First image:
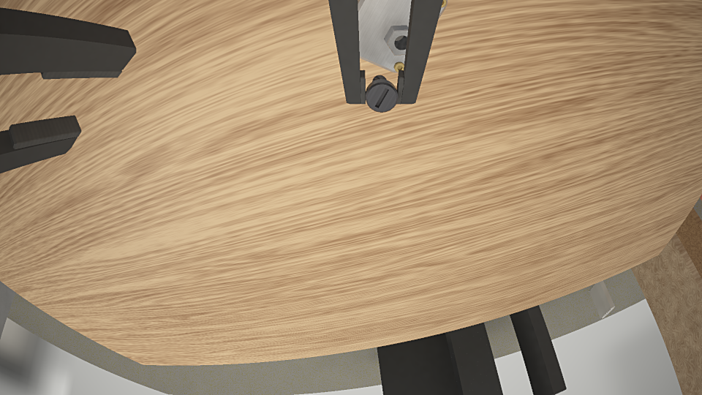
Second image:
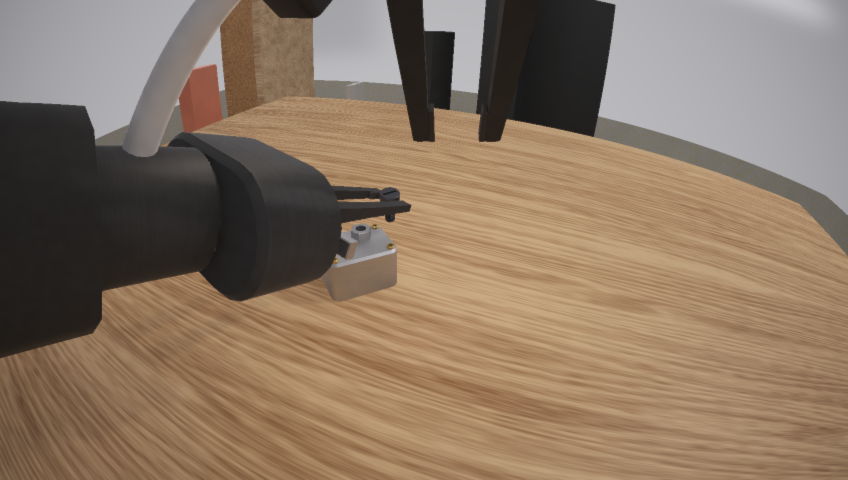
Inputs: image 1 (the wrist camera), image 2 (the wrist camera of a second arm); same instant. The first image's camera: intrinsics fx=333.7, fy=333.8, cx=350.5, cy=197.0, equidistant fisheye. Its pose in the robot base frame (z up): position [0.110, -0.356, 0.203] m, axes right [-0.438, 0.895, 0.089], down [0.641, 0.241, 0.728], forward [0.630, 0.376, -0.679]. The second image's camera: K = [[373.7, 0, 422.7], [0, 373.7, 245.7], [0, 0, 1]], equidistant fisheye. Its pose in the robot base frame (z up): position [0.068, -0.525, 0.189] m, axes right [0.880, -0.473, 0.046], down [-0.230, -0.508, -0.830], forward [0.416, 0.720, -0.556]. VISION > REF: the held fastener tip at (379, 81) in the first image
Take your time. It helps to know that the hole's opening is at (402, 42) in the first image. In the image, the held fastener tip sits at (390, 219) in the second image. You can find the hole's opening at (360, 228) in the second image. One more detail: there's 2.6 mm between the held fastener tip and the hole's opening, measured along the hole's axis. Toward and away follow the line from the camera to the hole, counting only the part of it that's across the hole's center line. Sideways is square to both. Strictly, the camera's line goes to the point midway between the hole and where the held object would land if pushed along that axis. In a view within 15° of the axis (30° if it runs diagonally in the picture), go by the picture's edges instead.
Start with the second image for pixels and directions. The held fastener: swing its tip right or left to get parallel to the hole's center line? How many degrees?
1° left

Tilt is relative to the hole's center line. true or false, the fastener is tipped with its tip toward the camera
false

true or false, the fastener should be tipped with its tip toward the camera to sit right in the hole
true

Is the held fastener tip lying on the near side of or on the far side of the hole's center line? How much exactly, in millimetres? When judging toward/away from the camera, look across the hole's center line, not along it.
8.2 mm to the far side

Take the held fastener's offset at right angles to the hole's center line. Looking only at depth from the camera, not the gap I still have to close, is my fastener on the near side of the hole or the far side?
It's on the far side.
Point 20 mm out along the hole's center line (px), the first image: (411, 57)
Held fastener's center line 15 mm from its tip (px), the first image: (380, 90)
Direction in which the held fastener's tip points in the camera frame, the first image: [0.04, -0.60, 0.80]
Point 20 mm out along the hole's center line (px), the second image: (359, 205)
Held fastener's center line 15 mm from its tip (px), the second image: (389, 204)
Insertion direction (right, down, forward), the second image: [-0.05, 0.83, 0.56]
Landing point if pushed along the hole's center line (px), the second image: (390, 222)
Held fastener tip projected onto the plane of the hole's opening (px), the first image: (378, 79)

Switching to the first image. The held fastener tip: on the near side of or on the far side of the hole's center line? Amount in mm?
14.3 mm to the far side

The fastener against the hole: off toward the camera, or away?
away
